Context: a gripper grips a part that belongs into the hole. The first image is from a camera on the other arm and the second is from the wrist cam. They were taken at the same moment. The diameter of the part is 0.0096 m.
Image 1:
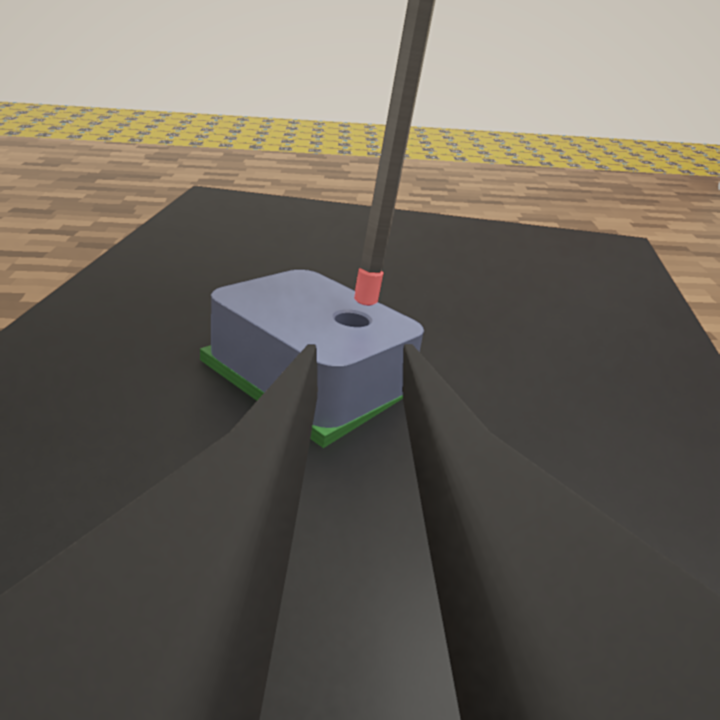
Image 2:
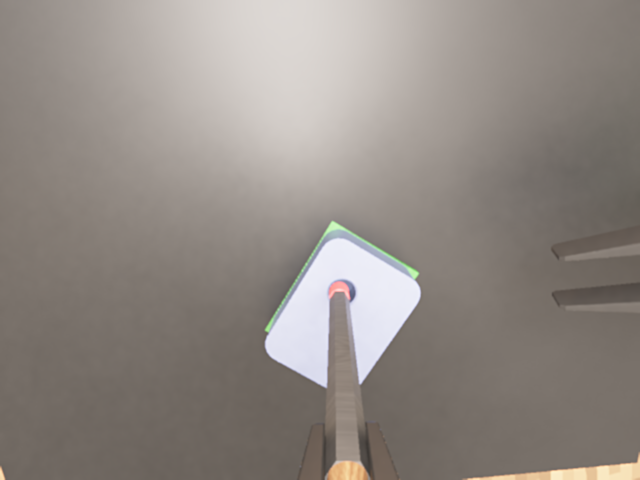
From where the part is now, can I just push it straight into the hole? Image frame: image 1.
No. Tilt the part's tail end 2.3° left, pivoting on its leading end. Move the part 4.3 mm left. Then guide it straight in.
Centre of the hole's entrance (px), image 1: [352, 318]
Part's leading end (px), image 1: [365, 301]
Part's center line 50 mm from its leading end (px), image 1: [388, 178]
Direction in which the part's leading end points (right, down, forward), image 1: [-0.17, 0.86, 0.49]
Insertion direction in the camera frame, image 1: [-0.13, 0.87, 0.49]
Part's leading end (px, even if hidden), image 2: [338, 290]
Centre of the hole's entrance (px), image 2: [342, 293]
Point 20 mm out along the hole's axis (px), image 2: [343, 307]
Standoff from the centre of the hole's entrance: 7.5 mm
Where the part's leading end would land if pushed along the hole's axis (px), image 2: [338, 285]
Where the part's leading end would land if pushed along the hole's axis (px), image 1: [362, 318]
